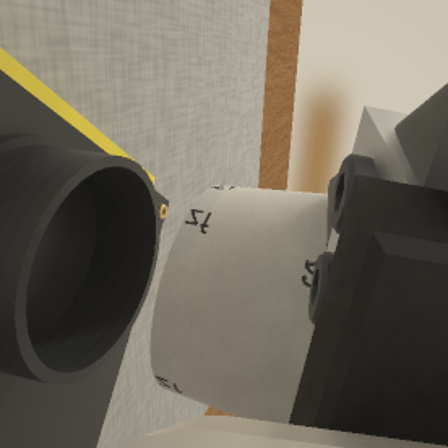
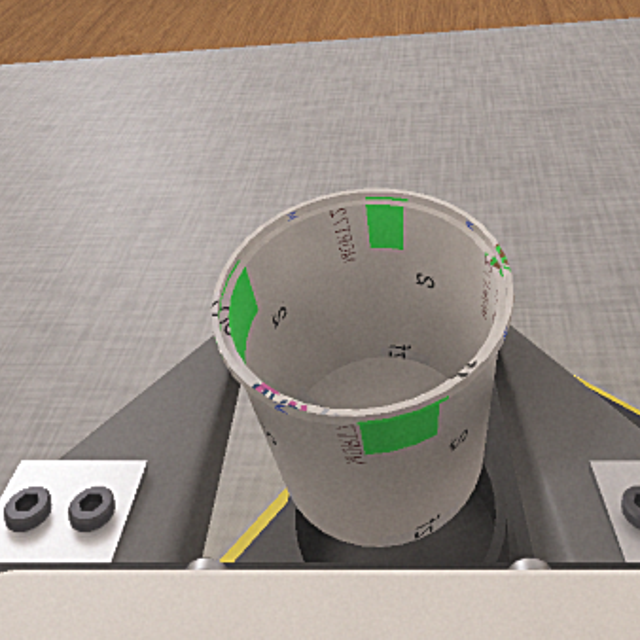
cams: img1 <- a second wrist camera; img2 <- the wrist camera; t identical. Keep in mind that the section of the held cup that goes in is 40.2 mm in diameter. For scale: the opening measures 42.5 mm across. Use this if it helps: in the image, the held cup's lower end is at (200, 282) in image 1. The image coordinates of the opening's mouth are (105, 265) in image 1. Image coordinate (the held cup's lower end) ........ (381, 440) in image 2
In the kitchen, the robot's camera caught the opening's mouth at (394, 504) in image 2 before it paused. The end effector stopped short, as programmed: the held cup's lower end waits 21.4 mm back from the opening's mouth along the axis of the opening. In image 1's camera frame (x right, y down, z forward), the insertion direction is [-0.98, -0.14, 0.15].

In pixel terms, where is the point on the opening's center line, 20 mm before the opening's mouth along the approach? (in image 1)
(194, 282)
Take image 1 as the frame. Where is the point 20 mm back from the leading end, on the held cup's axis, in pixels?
(296, 303)
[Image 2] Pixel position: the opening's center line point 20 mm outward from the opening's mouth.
(383, 444)
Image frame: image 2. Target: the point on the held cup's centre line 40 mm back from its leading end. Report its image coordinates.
(362, 292)
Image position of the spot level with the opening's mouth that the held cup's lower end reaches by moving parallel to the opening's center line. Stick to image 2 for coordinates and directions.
(393, 503)
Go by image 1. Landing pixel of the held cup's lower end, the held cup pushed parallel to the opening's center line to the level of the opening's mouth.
(105, 264)
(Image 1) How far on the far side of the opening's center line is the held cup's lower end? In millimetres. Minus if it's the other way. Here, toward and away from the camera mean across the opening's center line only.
-0.1
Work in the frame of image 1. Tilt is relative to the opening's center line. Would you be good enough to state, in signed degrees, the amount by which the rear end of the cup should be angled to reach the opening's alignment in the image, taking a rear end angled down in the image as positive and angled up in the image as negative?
-2°
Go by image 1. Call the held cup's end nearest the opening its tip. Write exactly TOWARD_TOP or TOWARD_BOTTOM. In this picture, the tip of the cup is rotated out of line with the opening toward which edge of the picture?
TOWARD_TOP
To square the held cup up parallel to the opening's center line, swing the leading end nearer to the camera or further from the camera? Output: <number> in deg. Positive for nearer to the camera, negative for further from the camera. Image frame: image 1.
-1
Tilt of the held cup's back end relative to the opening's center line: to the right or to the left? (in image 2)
right
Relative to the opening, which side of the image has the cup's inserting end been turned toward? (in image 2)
Left
